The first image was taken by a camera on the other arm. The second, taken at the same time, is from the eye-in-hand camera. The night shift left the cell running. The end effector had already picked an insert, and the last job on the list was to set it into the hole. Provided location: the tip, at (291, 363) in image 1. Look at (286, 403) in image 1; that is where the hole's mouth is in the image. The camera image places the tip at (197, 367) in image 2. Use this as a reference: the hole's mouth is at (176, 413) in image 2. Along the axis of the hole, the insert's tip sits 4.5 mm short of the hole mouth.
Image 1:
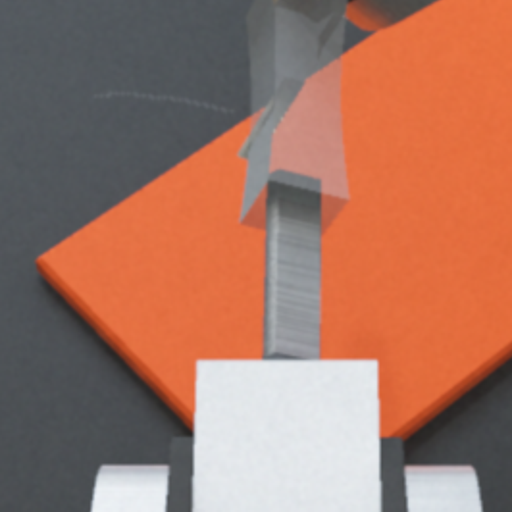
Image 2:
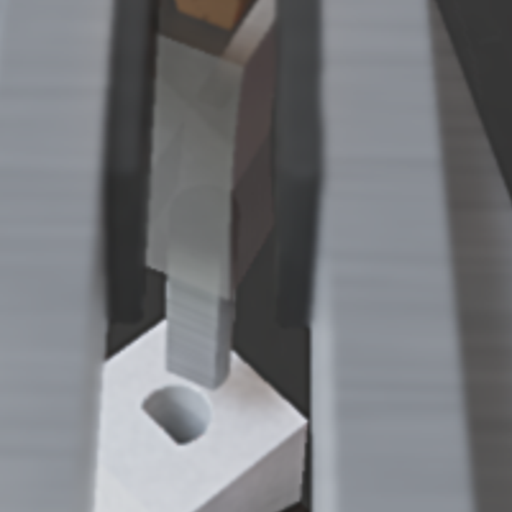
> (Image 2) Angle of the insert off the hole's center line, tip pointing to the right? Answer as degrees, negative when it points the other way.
-0.4
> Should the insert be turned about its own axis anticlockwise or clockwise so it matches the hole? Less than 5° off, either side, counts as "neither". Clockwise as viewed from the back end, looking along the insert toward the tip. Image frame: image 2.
clockwise
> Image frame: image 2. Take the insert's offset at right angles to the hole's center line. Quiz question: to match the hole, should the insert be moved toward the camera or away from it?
Toward it
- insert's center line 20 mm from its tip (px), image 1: (294, 157)
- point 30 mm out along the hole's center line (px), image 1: (287, 93)
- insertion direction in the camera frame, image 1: [-0.01, 0.90, -0.43]
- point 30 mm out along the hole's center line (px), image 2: (182, 138)
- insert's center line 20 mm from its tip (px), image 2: (205, 188)
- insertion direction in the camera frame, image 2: [-0.03, 0.74, 0.68]
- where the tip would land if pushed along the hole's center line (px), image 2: (196, 404)
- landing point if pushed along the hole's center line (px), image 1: (291, 413)
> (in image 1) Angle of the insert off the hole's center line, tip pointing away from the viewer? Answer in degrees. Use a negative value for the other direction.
0.2
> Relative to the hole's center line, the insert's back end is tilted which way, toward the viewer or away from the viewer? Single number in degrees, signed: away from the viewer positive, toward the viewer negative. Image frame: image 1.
-0.2
